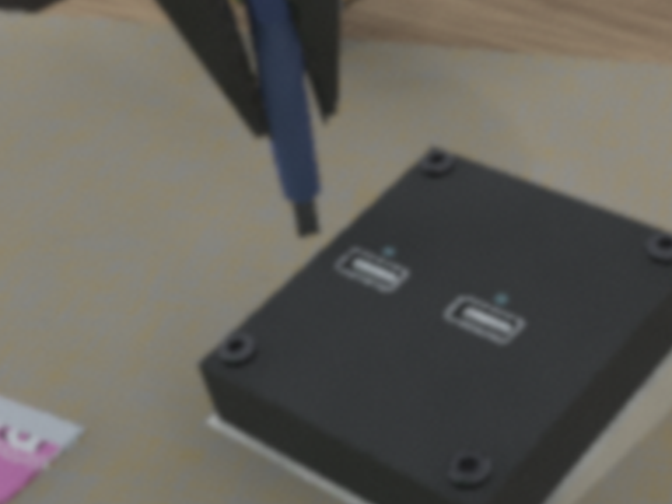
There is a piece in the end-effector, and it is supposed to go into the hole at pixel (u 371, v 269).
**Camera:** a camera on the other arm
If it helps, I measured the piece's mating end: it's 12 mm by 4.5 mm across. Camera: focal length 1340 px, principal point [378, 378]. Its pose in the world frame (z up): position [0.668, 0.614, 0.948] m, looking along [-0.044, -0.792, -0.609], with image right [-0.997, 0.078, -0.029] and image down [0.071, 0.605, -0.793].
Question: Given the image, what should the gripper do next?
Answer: Tilt the piece's rear end 4.3° left and 6.4° farther from the camera, pivoting on its leading end. Roll it 37.9° counterclockwise, as seen from its rear end. Move the piece 10 mm right and 17 mm closer to the camera. Then guide it straight in.

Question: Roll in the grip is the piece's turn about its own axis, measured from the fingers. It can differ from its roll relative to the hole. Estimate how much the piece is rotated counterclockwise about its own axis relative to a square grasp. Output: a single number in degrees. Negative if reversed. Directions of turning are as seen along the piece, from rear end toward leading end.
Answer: -0.5

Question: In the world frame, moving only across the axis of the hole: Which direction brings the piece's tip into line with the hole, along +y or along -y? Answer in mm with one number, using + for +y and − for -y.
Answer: 16

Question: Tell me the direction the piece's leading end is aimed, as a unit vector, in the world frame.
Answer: [-0.06, -0.25, -0.97]

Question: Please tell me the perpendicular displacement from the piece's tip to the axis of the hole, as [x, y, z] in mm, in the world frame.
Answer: [-11.5, 16.3, -0.7]

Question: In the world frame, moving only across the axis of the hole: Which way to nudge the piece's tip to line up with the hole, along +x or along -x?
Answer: -x

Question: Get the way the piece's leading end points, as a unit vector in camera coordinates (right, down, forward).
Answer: [0.07, 0.61, 0.79]

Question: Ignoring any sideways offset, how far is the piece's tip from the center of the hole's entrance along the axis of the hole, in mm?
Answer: 2 mm

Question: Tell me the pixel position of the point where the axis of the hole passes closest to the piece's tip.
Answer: [369, 260]

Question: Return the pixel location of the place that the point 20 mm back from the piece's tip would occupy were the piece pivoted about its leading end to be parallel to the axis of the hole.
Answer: [280, 132]
